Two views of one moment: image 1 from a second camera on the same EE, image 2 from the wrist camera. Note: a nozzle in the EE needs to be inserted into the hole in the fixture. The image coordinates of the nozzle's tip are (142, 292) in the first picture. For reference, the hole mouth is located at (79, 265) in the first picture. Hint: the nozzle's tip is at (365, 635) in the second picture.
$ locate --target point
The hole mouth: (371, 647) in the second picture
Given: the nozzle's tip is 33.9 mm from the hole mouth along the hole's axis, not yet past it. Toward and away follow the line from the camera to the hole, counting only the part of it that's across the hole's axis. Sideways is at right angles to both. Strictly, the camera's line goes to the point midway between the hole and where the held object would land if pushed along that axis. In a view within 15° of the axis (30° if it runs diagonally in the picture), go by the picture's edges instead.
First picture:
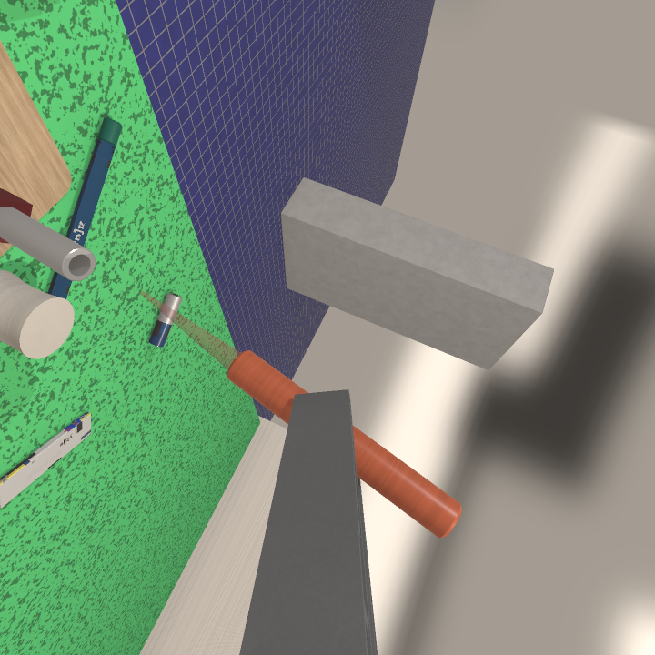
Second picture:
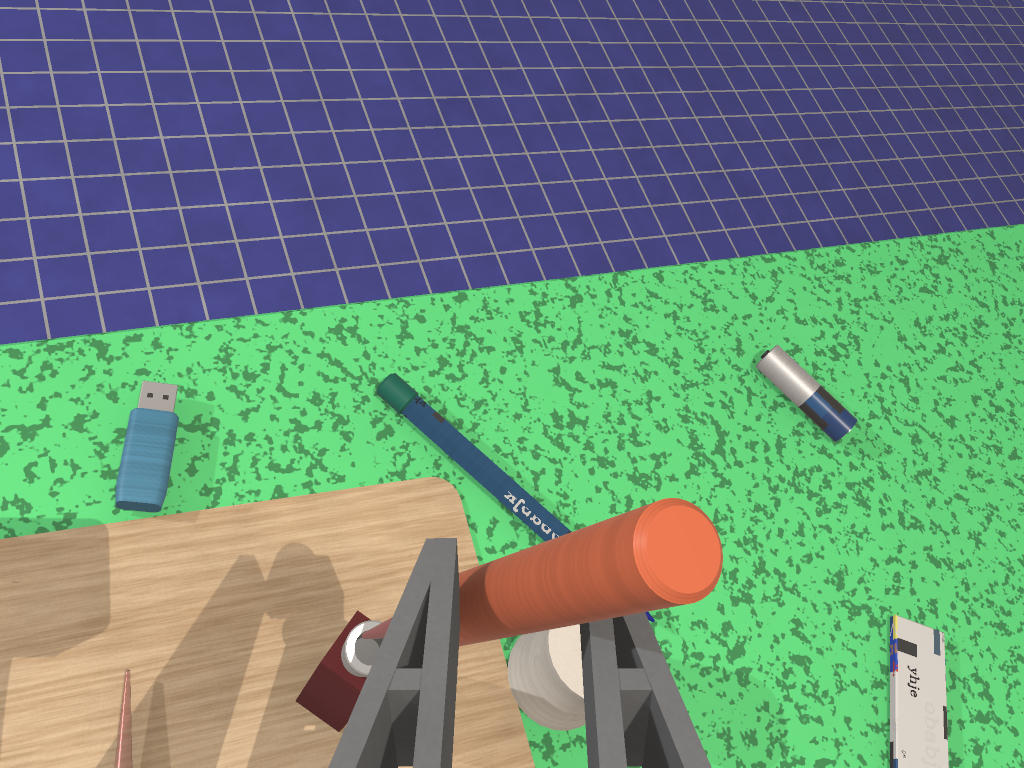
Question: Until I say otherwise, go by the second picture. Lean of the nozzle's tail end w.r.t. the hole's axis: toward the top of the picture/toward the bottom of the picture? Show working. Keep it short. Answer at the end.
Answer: Tip at (365, 635)
50 mm back along its center line: (450, 612)
If it were straight, that would be at (377, 621)
The difference has a component of 10.0 px toward the top of the picture
At about 6.31 px/mm, that's 10.0 / 6.31 = 1.6 mm
Its tail end leans asin(1.6 / 50) = 2° that way, so its tip points toward the bottom of the picture
Answer: up
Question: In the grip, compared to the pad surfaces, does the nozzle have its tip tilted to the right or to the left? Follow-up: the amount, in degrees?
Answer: 25° left
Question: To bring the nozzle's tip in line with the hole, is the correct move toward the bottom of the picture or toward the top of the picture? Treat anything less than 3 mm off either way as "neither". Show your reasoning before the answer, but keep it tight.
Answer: Tip at (365, 635), hole at (371, 647)
Gap along the axis ≈ 33.9 mm
Pushed straight in, it lands at (359, 642)
Its miss has a component of 5.0 px toward the top of the picture
Scale that way ≈ 4.3 px/mm
Offset = 5.0 / 4.3 = 1.2 mm
Answer: neither
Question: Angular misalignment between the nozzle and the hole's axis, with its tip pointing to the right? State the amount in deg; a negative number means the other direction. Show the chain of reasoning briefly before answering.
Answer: Tip at (365, 635)
50 mm back along its center line: (450, 612)
If it were straight, that would be at (377, 621)
The difference has a component of 72.9 px to the right
At about 6.15 px/mm, that's 72.9 / 6.15 = 11.9 mm
Its tail end leans asin(11.9 / 50) = 14° that way, so its tip points to the left
Answer: -14
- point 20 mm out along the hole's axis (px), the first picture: (115, 285)
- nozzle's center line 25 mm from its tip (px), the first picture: (198, 334)
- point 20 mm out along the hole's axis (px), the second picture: (376, 644)
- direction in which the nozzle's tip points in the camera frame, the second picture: [-0.42, 0.30, 0.86]
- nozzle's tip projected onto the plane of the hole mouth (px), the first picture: (80, 256)
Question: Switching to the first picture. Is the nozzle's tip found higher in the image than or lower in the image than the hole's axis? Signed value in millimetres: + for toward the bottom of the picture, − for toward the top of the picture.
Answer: -2.6
